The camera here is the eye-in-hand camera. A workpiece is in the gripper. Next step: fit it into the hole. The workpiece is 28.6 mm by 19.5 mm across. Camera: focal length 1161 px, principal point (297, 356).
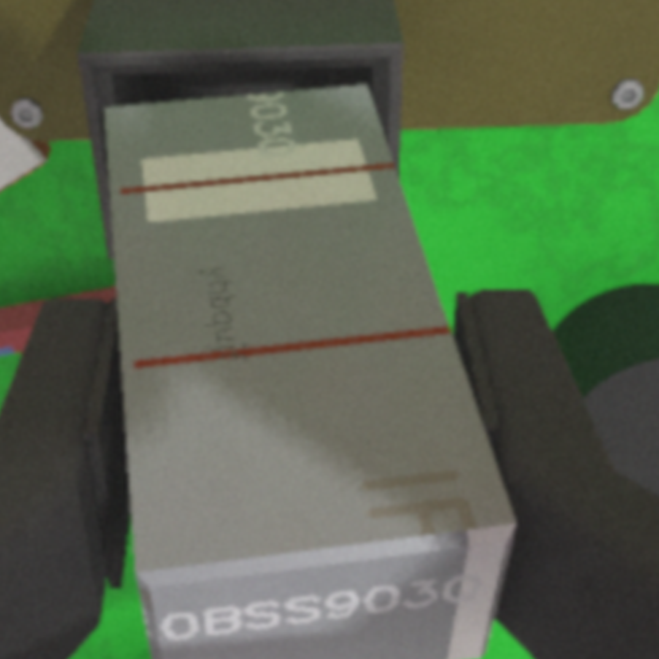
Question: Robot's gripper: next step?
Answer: Tilt the workpiece's rear end 8° left and 8° closer to the camera, pivoting on its tip. Shift the workpiece 1 mm right and 1 mm farther from the camera. Then slide it straight in.
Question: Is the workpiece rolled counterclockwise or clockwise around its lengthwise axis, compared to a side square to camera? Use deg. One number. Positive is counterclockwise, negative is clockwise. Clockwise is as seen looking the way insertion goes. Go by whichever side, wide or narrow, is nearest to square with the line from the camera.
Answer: -7
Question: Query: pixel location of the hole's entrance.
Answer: (246, 159)
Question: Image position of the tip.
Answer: (239, 163)
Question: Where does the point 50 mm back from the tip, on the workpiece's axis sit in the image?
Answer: (307, 517)
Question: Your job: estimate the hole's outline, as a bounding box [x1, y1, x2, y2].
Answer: [109, 72, 374, 237]
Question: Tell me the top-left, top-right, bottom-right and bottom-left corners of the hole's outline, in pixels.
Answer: (109, 81), (374, 72), (371, 230), (130, 237)
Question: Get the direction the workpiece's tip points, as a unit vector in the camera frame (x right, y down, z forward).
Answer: [-0.15, -0.72, 0.68]
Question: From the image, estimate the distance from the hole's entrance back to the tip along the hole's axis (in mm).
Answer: 3 mm
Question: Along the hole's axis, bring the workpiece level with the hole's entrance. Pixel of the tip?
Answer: (240, 150)
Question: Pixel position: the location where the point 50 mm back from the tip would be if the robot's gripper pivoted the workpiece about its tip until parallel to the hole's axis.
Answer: (226, 462)
